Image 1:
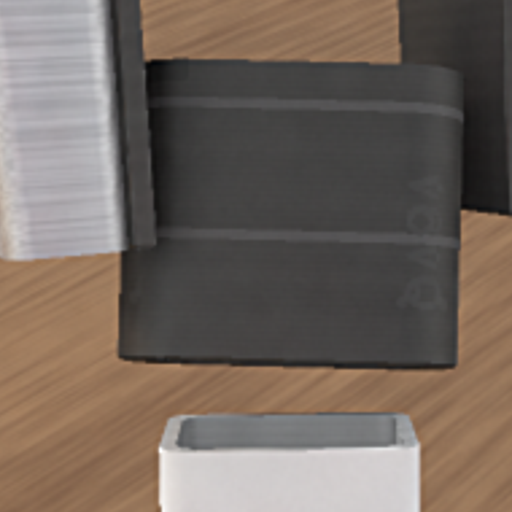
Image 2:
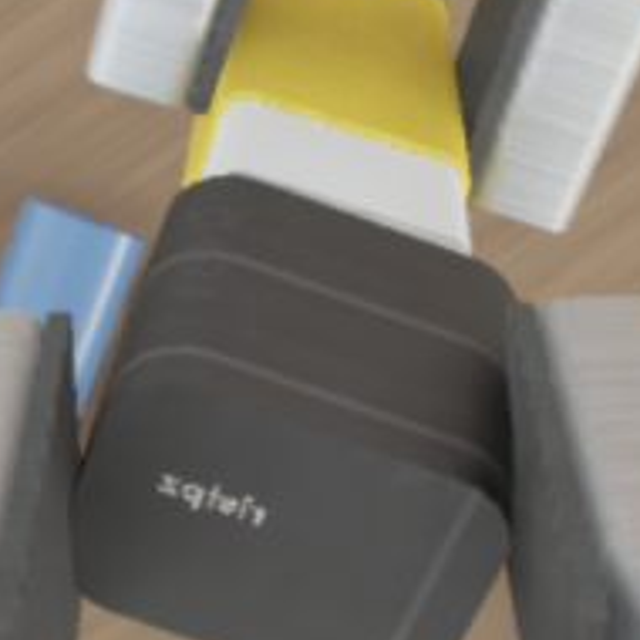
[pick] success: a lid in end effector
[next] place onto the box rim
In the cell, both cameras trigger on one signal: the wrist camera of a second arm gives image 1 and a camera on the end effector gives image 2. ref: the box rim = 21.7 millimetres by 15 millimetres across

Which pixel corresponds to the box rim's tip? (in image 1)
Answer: [288, 431]

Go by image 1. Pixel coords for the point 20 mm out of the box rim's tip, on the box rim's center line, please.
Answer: [285, 200]

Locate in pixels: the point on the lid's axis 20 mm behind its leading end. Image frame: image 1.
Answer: [294, 134]

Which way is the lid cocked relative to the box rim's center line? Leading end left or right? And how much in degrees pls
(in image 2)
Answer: right, 5°

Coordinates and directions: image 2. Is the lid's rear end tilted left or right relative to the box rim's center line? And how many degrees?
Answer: left, 5°

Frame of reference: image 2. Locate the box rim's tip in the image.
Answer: [319, 285]

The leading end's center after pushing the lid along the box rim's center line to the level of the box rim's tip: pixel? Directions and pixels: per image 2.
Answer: [320, 285]

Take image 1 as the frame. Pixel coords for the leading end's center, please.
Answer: [287, 365]

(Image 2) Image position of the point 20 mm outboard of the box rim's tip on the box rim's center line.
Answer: [316, 418]

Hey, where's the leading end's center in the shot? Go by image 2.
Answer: [319, 320]

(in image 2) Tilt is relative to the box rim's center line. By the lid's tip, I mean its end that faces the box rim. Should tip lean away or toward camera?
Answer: away

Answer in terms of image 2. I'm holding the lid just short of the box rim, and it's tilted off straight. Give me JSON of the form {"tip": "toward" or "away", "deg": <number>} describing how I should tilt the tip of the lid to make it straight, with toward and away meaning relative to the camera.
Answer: {"tip": "away", "deg": 10}

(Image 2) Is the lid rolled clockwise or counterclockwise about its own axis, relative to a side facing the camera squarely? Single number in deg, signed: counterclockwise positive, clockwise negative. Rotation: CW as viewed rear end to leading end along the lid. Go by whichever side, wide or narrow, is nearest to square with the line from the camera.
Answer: -11

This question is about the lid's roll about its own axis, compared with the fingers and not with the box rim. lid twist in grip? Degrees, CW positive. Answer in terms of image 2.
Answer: +20°

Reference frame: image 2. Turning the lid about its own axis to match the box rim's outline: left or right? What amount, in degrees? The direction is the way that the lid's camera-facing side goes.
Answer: left, 1°

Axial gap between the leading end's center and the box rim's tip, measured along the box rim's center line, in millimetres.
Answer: 5.8 mm

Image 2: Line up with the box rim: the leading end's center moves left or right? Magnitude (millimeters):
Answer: 0.0 mm

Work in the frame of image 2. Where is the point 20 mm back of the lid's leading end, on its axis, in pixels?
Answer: [286, 504]

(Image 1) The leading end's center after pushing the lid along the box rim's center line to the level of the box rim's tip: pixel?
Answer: [288, 431]

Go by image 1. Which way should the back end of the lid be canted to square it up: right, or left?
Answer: It should be canted left.

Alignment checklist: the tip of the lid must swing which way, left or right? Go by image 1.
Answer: right
